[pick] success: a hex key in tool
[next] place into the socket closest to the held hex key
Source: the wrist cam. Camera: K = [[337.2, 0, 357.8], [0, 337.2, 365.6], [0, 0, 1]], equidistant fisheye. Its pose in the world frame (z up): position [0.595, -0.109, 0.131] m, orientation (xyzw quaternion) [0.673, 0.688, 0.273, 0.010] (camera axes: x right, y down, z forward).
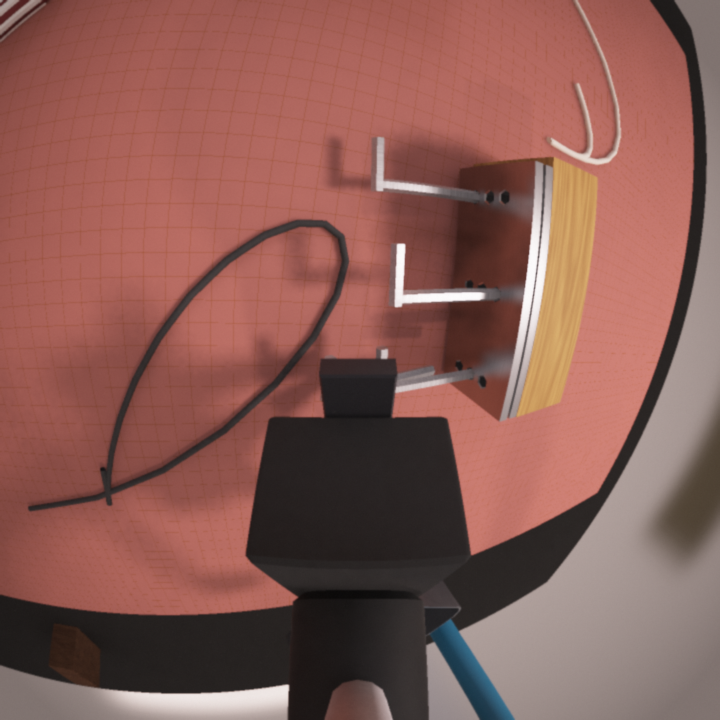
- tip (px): (432, 369)
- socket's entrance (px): (459, 366)
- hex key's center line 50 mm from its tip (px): (344, 390)
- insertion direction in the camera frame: [0.94, -0.13, 0.33]
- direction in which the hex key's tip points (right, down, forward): [0.89, -0.18, 0.41]
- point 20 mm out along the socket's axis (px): (428, 371)
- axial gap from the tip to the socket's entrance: 1.79 cm
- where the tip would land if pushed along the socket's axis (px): (459, 365)

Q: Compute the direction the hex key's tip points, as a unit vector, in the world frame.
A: [-0.09, 0.99, -0.11]

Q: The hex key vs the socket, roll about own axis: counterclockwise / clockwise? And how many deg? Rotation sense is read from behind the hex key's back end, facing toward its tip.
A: Unclear from this view: probably between 31 degrees clockwise and 7 degrees counterclockwise. I'd look again from closer, or from another side.

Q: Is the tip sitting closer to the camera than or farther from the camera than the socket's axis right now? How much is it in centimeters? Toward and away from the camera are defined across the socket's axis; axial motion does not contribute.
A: closer, 0.05 cm

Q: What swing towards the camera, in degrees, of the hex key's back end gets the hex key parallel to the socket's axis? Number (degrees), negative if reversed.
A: -5

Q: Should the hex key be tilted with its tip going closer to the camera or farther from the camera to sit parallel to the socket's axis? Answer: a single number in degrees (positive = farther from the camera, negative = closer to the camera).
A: -5

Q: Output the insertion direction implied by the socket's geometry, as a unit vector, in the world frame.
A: [-0.08, 1.00, 0.00]
